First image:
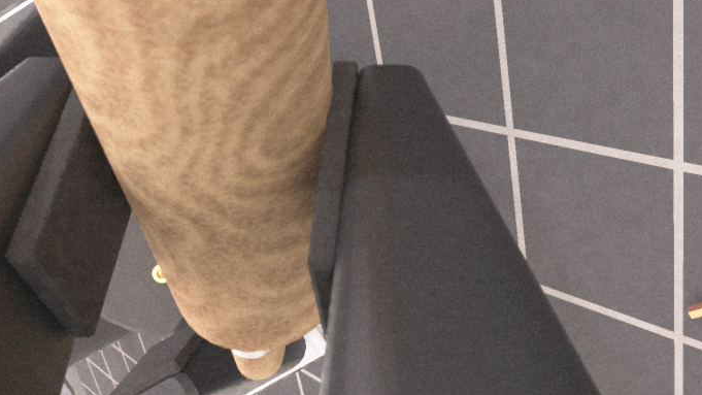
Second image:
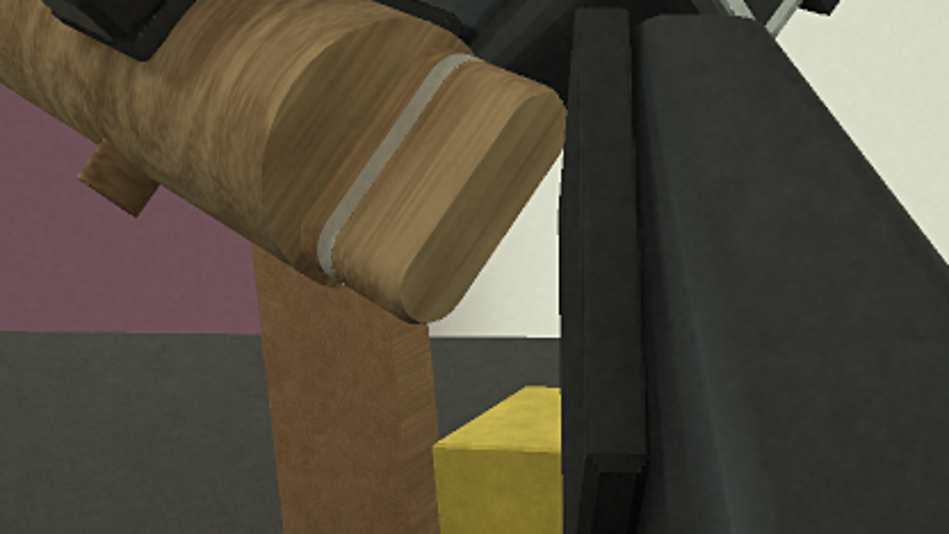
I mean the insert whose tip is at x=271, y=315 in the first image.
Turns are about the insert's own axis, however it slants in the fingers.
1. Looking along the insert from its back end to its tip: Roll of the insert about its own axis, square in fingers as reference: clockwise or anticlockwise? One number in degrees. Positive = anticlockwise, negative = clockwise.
-4
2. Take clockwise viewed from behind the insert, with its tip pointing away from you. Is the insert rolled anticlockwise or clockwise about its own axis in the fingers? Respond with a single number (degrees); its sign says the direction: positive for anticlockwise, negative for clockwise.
-4
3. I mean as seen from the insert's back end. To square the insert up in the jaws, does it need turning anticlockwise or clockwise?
anticlockwise
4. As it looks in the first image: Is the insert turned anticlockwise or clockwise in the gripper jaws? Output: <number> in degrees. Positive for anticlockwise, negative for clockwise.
-4
